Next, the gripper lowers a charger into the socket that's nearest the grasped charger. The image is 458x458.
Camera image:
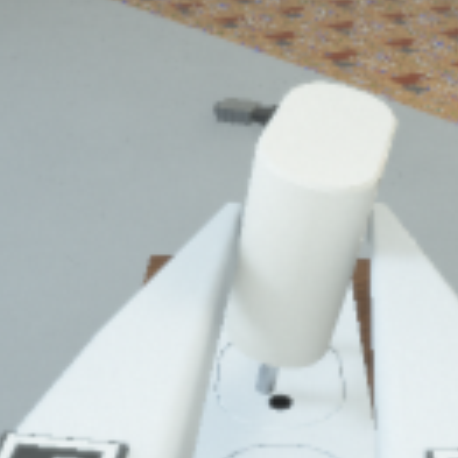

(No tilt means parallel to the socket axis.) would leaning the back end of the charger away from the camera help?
yes

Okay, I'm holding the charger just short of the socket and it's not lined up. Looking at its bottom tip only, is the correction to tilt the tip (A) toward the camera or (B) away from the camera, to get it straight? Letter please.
A

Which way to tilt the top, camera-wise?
Away from the camera.

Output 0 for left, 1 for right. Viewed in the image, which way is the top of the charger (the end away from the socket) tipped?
1

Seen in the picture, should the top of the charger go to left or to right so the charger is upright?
left

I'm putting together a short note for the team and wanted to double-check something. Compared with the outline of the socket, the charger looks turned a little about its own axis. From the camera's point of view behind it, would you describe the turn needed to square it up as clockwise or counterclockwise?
Counterclockwise

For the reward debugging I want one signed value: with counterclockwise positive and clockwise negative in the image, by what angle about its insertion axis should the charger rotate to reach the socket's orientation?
15°

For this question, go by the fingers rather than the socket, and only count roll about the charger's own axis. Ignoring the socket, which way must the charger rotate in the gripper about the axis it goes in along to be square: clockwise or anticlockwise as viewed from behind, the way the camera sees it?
anticlockwise

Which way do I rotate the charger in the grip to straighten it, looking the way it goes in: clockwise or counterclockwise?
counterclockwise
